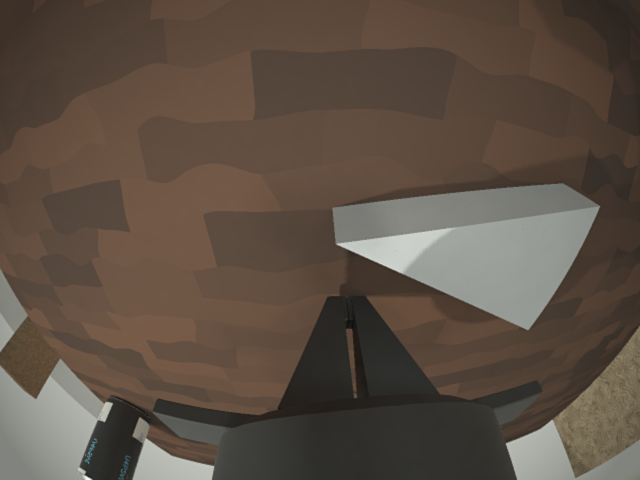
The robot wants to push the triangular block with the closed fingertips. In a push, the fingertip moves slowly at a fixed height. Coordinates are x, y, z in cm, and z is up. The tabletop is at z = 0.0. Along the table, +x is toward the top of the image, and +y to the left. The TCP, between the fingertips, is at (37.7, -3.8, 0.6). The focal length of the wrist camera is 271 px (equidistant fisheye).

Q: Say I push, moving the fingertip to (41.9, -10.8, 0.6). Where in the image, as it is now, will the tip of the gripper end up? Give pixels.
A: (501, 221)

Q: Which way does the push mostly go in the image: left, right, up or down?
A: right

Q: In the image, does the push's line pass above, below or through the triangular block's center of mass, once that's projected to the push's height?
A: Above it

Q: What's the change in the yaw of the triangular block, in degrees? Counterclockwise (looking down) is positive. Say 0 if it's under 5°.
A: -31
